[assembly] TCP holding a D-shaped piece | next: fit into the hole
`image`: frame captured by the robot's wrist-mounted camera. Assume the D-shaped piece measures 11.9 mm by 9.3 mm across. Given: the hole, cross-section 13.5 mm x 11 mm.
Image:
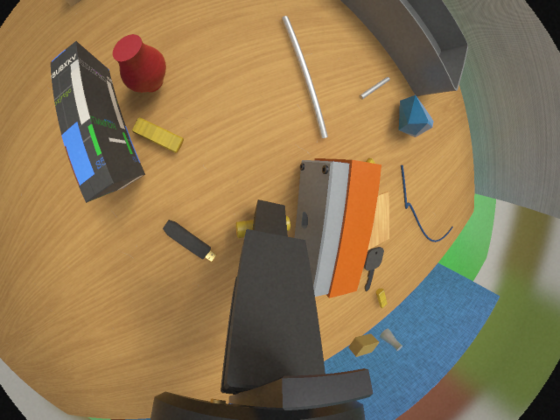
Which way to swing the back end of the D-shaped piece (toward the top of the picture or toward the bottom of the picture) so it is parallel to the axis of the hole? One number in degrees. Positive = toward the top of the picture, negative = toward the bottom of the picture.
6.2
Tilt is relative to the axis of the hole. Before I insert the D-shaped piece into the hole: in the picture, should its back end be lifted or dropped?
Lifted
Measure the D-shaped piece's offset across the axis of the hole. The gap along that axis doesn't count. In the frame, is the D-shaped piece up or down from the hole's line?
It's down from the line in the frame.
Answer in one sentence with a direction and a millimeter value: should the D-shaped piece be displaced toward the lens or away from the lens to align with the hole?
It should be displaced 2.7 mm toward the lens.
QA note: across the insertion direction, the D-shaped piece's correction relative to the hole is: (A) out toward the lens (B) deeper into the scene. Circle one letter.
A
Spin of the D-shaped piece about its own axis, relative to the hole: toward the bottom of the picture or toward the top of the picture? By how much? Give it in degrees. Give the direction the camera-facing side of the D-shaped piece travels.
Can't tell exactly from this view: somewhere between 6.0° down and 36.0° down. I'd look again from closer, or from another side.
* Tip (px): (287, 223)
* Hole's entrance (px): (304, 220)
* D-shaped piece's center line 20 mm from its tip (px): (262, 226)
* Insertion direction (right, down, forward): [0.96, 0.00, 0.29]
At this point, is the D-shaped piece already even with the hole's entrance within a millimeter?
No
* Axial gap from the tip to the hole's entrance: 12.5 mm
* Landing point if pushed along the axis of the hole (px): (302, 222)
